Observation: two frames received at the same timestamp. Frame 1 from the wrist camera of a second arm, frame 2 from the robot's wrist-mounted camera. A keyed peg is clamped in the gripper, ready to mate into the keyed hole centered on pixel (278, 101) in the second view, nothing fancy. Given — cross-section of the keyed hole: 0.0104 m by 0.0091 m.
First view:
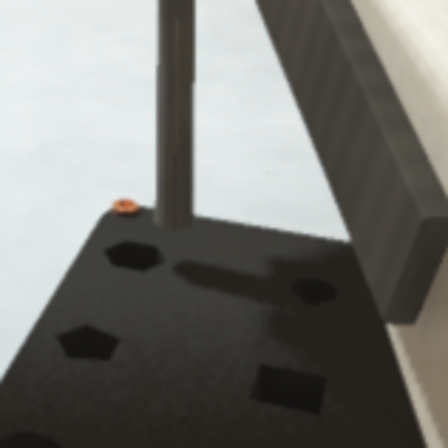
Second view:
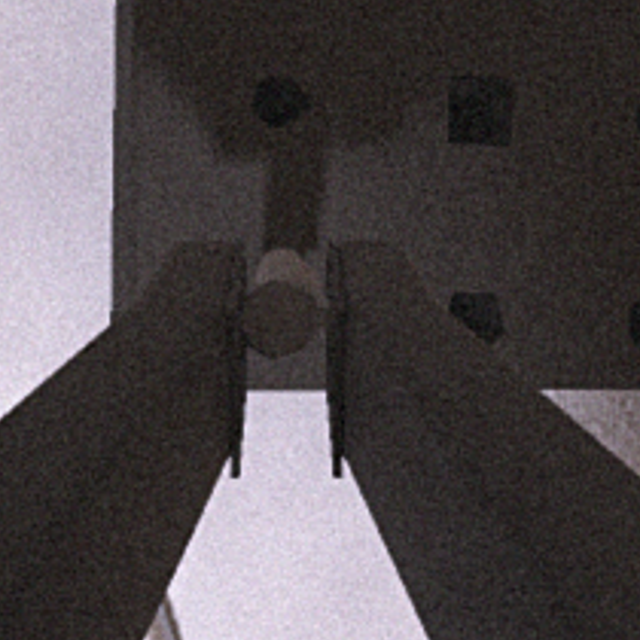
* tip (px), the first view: [174, 223]
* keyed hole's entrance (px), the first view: [314, 290]
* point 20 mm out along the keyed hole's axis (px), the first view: [316, 202]
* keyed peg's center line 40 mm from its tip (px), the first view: [176, 41]
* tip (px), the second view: [282, 272]
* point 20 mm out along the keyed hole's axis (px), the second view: [304, 87]
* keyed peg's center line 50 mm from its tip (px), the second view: [281, 299]
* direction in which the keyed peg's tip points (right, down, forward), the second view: [0.00, -0.09, 1.00]
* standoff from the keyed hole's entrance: 0.9 cm
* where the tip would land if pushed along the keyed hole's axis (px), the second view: [271, 271]
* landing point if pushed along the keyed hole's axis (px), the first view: [174, 262]
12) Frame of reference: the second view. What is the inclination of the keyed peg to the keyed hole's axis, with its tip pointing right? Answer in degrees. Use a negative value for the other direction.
12
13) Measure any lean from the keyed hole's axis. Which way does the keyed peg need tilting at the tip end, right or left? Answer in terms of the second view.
Left
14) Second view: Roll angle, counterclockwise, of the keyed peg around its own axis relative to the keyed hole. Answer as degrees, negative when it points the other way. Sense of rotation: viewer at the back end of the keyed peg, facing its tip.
2
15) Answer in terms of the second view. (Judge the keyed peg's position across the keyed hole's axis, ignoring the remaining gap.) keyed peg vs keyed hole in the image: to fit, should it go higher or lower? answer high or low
high
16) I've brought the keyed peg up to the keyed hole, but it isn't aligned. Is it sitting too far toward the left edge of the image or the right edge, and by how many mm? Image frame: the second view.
The left edge, 1 mm
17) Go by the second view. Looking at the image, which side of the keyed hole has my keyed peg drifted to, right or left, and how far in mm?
Left, 1 mm
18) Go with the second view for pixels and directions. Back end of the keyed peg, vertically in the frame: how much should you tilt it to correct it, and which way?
2°, up
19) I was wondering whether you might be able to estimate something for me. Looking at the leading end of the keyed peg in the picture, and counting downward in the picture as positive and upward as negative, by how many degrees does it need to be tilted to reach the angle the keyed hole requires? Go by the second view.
+2°
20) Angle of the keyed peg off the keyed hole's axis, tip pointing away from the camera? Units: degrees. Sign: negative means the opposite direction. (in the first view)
-12
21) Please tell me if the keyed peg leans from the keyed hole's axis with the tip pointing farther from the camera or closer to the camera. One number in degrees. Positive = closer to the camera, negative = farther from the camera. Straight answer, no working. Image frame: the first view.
12
